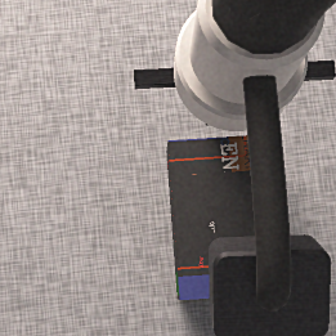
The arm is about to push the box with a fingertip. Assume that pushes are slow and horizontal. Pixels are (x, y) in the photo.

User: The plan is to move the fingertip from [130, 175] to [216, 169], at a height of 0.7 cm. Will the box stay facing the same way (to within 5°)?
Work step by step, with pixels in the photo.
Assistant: In the photo, it goes mostly right.
The center of mass is at [223, 217].
The push's line passes above the center of mass.
Pushing right, above the center of mass, turns it clockwise.
Answer: No
